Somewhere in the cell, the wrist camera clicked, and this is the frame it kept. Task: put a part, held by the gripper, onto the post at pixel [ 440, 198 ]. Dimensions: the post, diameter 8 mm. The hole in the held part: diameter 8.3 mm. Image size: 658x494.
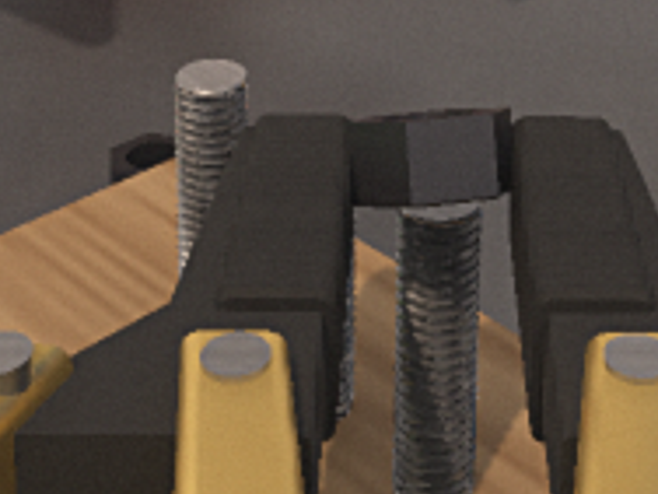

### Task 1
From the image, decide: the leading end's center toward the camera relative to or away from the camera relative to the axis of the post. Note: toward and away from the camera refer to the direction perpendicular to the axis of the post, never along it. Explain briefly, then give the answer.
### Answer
Leading end at (435, 197), post at (440, 198)
Gap along the axis ≈ 4.8 mm
Pushed straight on, it lands at (434, 247)
Its miss has a component of 49.7 px toward the camera
Scale that way ≈ 6.32 px/mm
Offset = 49.7 / 6.32 = 7.9 mm
So: Toward
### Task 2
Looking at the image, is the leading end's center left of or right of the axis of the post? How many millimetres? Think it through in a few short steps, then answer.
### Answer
Leading end at (435, 197), post at (440, 198)
Gap along the axis ≈ 4.8 mm
Pushed straight on, it lands at (434, 247)
Its miss has a component of 4.9 px left
Scale that way ≈ 11.29 px/mm
Offset = 4.9 / 11.29 = 0.4 mm
So: 0.4 mm left
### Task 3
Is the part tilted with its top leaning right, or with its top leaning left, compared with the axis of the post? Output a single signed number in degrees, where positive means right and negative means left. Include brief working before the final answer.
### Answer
Leading end at (435, 197)
10 mm back along its center line: (426, 77)
If it were straight, that would be at (437, 89)
The difference has a component of 11.8 px left
At about 11.75 px/mm, that's 11.8 / 11.75 = 1.0 mm
Its top leans asin(1.0 / 10) = 6° that way, so its leading end points right
So: -6
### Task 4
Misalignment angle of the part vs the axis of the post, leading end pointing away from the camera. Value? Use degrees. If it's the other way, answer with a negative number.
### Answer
-25
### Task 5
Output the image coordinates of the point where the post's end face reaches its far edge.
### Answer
(440, 175)
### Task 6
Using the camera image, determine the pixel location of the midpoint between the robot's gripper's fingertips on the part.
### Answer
(431, 177)
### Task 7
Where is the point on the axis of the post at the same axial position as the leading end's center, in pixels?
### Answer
(441, 150)
